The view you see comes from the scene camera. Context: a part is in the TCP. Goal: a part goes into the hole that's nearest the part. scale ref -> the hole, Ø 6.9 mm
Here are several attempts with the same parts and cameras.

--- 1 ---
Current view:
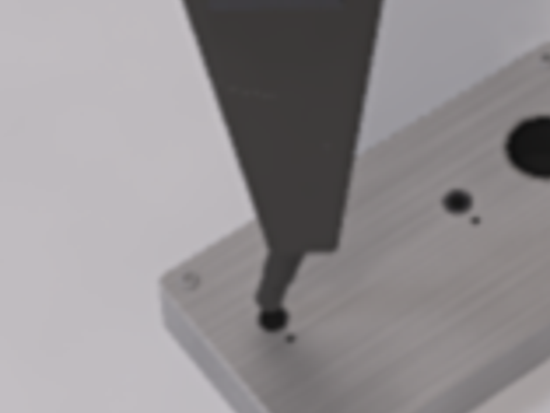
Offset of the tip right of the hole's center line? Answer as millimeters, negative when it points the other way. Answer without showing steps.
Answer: -1
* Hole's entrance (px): (273, 318)

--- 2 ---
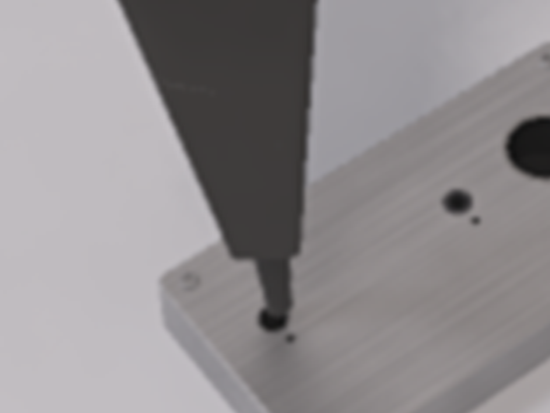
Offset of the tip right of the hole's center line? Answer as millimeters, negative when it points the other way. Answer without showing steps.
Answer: 1
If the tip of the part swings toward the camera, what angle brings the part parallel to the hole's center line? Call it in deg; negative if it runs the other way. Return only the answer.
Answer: 0.6
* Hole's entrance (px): (273, 318)

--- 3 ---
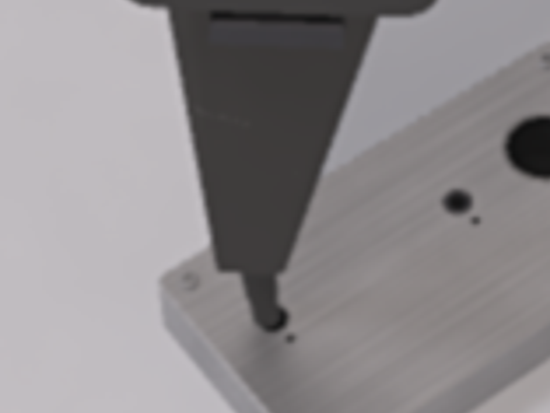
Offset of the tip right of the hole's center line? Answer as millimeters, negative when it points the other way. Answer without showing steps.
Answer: -1
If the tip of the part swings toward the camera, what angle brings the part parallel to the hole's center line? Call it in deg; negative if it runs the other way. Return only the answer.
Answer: 1.2
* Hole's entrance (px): (273, 318)

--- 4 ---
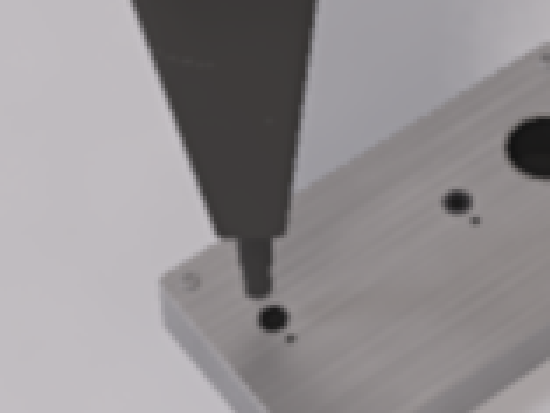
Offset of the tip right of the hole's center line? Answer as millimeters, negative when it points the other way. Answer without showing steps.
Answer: -3
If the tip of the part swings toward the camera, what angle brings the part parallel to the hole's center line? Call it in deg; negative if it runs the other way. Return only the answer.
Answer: -0.1
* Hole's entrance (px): (273, 318)

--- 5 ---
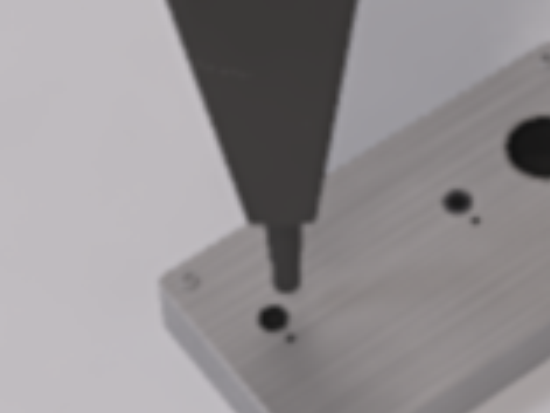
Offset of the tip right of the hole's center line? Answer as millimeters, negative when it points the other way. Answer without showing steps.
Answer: 3
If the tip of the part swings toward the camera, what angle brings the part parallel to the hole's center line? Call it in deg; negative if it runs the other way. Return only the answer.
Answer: -3.6
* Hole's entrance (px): (273, 318)

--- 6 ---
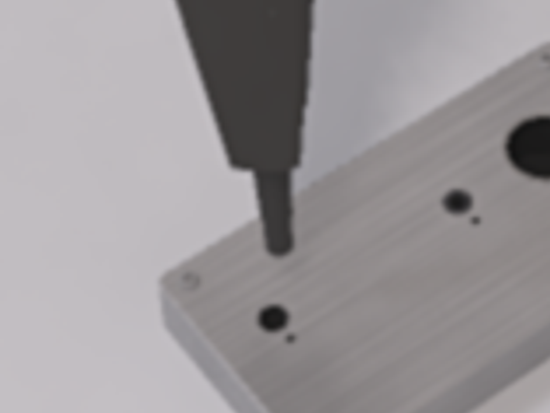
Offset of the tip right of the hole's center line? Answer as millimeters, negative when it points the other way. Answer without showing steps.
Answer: 2
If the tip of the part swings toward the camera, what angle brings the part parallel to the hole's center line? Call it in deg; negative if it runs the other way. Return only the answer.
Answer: -8.3
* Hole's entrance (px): (273, 318)

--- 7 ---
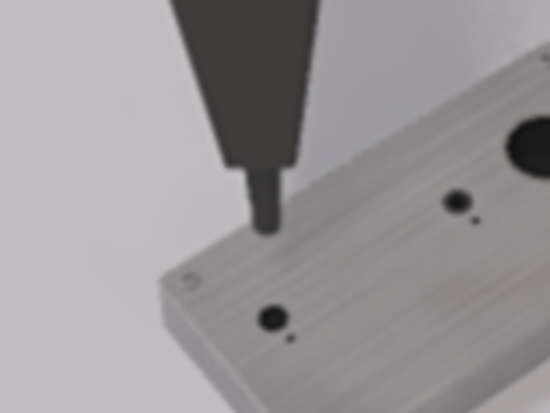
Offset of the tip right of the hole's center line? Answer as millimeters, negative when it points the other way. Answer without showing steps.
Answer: 0
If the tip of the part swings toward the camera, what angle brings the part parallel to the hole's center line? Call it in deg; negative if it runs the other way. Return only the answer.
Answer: 0.0
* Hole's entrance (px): (273, 318)

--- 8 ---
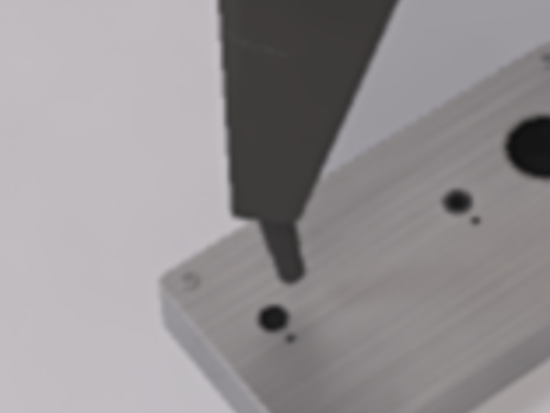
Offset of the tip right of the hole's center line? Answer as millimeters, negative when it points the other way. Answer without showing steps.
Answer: 4
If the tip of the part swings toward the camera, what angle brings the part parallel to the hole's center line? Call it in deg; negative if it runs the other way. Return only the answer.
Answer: -1.6
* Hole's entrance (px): (273, 318)
